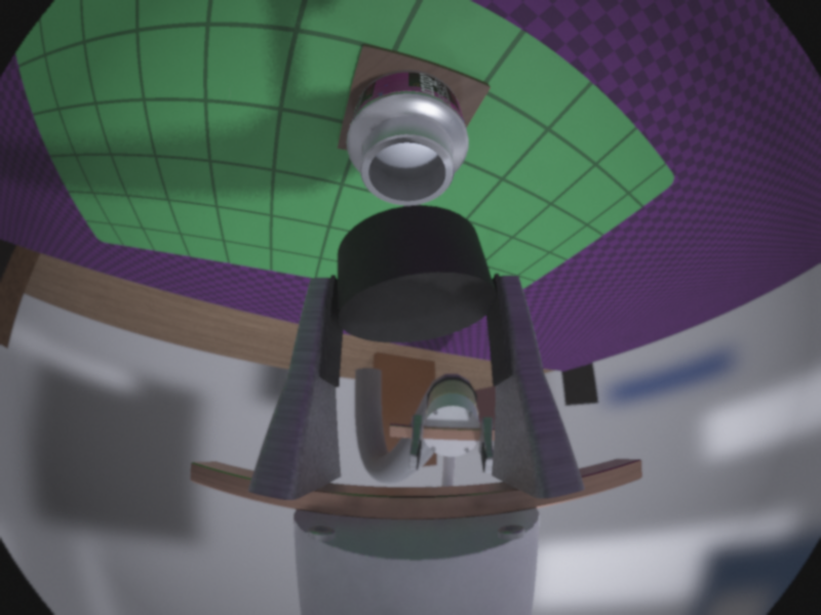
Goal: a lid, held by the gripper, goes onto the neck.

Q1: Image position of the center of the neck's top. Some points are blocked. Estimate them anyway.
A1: (407, 174)
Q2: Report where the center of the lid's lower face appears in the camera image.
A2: (408, 255)
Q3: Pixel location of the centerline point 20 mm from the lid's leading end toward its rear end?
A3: (418, 315)
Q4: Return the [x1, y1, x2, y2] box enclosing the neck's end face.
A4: [362, 137, 452, 205]
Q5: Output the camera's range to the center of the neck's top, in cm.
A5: 11.8 cm
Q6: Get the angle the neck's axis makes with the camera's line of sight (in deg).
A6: 39 deg
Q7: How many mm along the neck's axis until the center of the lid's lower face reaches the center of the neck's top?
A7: 40 mm
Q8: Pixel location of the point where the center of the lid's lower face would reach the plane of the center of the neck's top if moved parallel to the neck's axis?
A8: (409, 170)
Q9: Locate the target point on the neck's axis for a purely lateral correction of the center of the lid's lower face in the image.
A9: (406, 258)
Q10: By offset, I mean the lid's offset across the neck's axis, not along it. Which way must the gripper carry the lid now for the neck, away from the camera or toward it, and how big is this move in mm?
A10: Away from the camera, 2 mm.
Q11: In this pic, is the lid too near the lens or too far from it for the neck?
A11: Too near
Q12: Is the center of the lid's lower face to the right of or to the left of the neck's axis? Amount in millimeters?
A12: right, 1 mm
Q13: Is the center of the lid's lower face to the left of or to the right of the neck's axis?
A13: right
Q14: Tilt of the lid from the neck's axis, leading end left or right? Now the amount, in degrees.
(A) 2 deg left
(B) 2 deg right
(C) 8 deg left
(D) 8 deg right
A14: C
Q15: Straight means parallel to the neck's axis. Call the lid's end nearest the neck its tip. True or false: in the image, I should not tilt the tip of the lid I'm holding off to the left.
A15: True
